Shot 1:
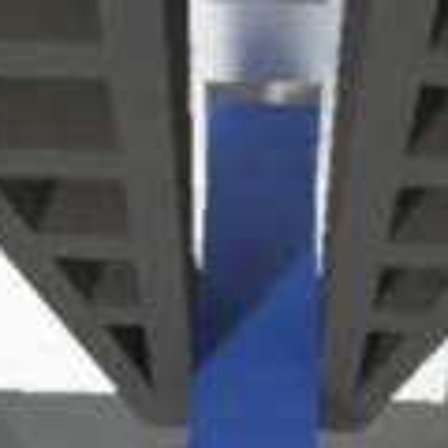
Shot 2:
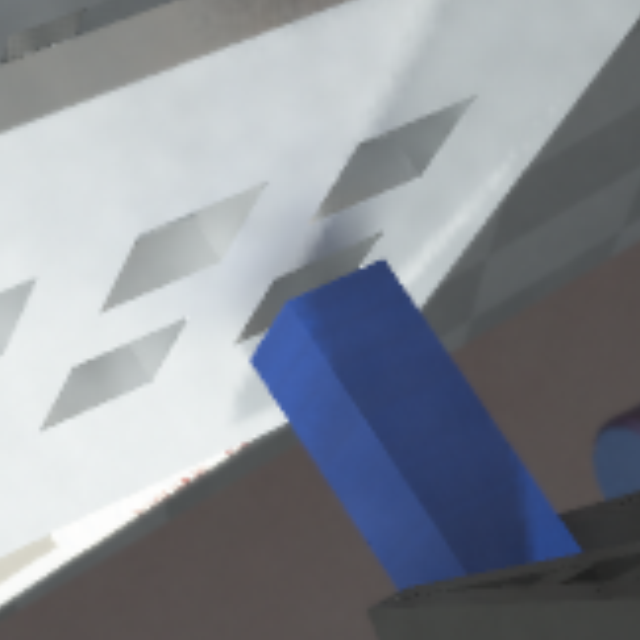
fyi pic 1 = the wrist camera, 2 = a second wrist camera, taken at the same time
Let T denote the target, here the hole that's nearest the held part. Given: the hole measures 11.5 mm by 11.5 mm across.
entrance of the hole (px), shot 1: [262, 132]
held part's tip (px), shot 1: [261, 148]
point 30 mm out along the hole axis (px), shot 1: [256, 335]
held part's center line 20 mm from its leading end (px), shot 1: [257, 279]
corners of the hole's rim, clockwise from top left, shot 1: [204, 80], [323, 83], [317, 182], [204, 179]
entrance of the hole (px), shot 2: [306, 289]
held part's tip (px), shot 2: [315, 309]
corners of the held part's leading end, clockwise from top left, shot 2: [287, 301], [384, 258], [342, 318], [248, 360]
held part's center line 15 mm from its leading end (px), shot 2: [411, 454]
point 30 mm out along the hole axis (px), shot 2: [502, 584]
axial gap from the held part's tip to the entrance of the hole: 2 mm
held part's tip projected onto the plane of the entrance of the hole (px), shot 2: [304, 292]
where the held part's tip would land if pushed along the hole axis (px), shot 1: [261, 137]
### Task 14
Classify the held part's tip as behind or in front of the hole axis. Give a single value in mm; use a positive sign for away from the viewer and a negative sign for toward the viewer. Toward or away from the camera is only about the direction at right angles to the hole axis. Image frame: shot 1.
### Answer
+1
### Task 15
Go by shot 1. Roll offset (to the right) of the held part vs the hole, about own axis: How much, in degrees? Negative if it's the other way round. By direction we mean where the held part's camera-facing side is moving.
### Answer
0
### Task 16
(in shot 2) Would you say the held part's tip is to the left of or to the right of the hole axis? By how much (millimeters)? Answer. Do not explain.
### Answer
0 mm
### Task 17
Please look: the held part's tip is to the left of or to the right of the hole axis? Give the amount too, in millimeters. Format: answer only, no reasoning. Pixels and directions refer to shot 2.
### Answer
0 mm
